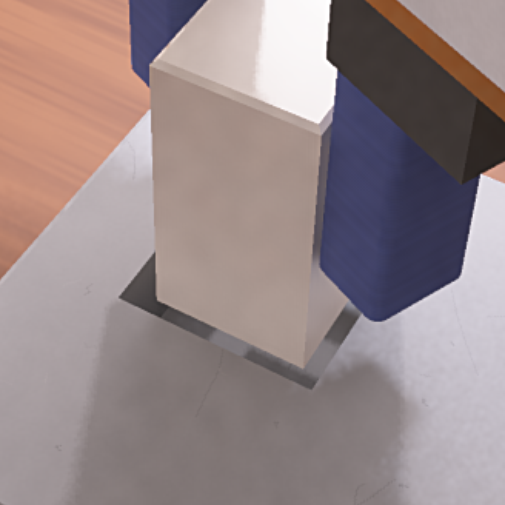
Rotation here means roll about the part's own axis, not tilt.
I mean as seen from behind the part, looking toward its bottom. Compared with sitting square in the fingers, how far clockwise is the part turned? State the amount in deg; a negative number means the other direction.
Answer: -25
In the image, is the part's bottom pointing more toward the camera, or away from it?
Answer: away
